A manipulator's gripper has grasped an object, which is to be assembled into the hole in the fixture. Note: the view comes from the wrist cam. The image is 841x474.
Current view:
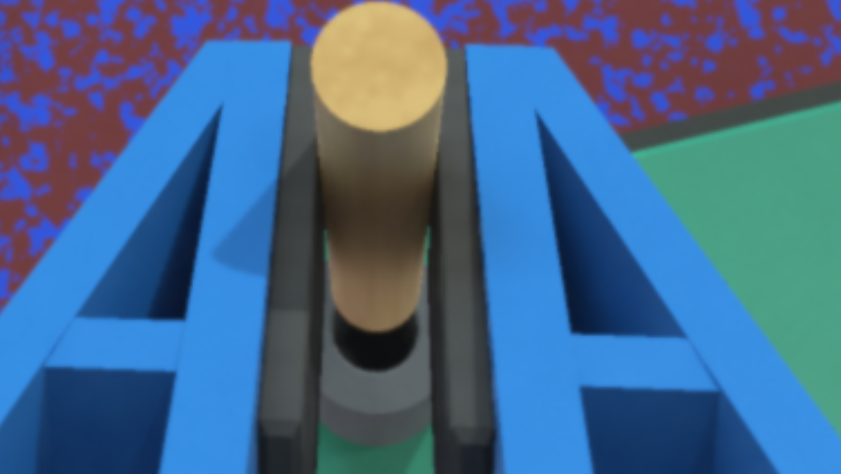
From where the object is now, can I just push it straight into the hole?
Yes. It's lined up and straight, so push it straight in.
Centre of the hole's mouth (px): (374, 328)
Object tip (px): (375, 285)
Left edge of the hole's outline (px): (331, 328)
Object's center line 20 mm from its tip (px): (376, 192)
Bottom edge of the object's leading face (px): (377, 330)
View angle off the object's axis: 12°
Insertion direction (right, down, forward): [0.09, 0.43, 0.90]
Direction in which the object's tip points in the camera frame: [0.09, 0.43, 0.90]
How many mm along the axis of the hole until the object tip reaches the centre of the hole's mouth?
Unclear when looking along the axis: probably 10 to 22 mm. A side view would help.
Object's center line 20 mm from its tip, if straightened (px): (376, 192)
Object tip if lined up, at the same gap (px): (375, 285)
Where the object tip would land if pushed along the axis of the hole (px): (375, 328)
